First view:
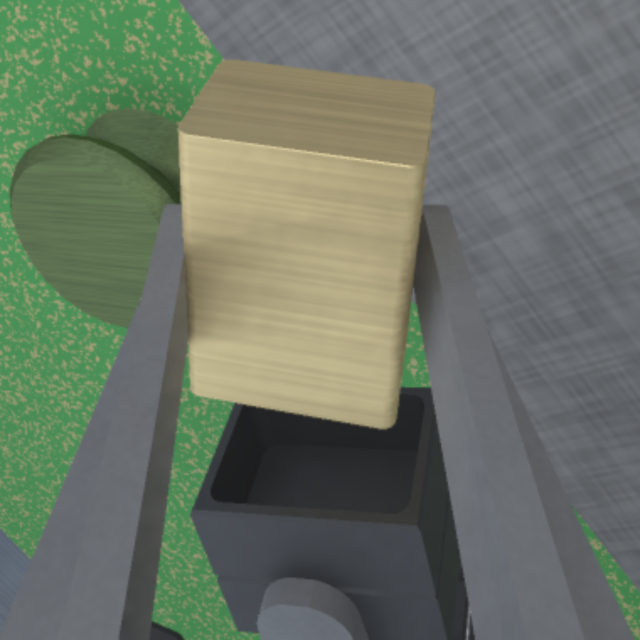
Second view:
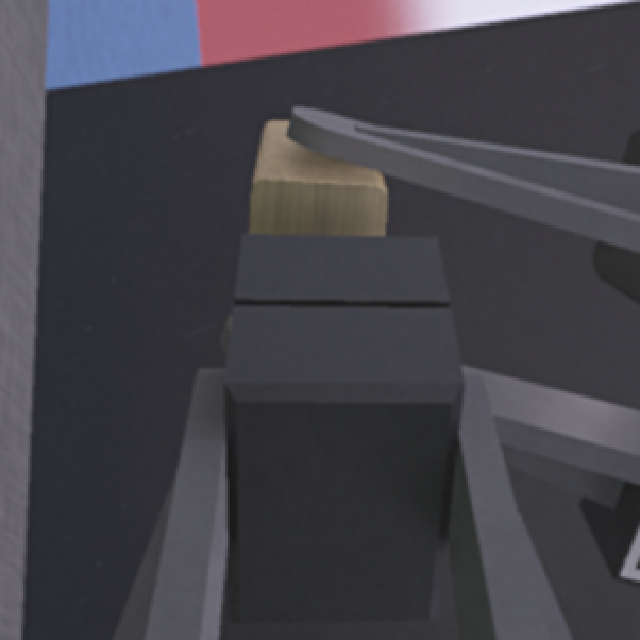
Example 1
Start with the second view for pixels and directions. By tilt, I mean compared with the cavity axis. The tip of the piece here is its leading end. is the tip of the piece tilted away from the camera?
no

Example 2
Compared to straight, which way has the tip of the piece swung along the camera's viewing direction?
Toward the camera

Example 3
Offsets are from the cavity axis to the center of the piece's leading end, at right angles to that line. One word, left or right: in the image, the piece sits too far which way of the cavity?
left

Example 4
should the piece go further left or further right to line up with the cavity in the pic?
further right
